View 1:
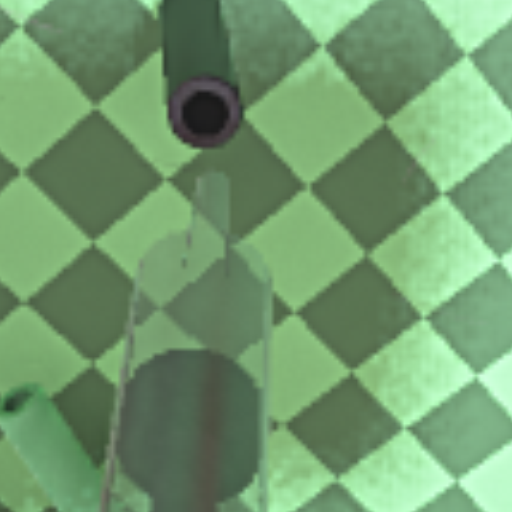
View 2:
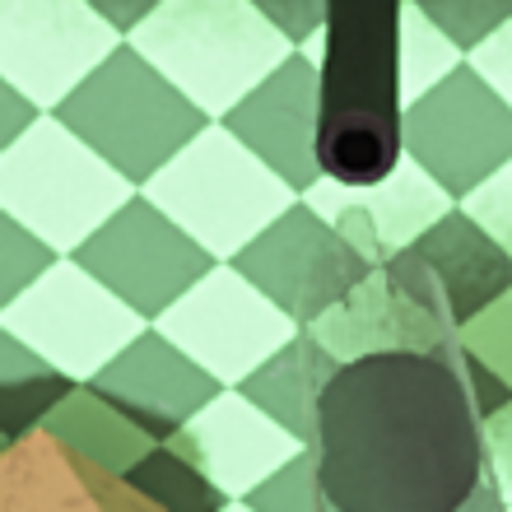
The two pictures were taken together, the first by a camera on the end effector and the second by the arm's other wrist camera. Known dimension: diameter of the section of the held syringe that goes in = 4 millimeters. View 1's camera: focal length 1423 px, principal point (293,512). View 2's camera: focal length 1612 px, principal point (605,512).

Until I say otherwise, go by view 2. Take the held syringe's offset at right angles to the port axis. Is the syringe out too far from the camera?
No
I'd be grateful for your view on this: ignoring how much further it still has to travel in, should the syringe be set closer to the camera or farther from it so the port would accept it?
farther
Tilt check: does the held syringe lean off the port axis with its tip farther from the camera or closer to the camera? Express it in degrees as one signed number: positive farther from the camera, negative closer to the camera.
7
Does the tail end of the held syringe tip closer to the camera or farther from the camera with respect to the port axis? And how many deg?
closer, 7°
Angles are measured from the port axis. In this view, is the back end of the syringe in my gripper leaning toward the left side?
No
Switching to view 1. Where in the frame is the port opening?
(205,114)
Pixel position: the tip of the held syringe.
(213,185)
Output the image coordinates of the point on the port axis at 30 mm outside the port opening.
(223,234)
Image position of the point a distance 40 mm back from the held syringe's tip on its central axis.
(189,448)
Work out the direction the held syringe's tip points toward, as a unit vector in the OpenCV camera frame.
[0.00, -0.67, 0.75]
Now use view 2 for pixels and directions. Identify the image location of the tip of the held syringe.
(354,221)
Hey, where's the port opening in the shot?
(357,151)
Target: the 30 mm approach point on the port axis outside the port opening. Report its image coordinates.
(350,325)
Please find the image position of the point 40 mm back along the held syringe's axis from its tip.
(399,459)
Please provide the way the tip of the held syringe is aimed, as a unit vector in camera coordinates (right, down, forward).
[-0.20, -0.54, 0.82]
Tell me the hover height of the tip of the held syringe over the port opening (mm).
15.7 mm
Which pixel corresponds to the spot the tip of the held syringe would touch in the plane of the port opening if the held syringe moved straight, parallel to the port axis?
(357,138)
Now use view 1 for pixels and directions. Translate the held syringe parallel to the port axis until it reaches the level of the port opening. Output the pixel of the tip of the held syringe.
(204,126)
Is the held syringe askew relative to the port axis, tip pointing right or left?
right
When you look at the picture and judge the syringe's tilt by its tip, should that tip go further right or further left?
The tip should go further left.
